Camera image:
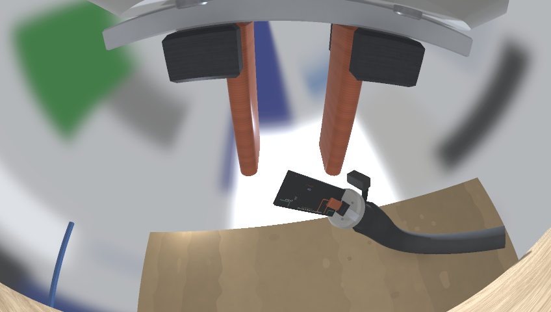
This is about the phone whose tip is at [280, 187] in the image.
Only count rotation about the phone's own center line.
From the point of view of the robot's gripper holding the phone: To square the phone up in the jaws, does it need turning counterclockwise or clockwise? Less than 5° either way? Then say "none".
none
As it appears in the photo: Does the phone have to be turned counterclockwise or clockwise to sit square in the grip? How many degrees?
clockwise, 1°
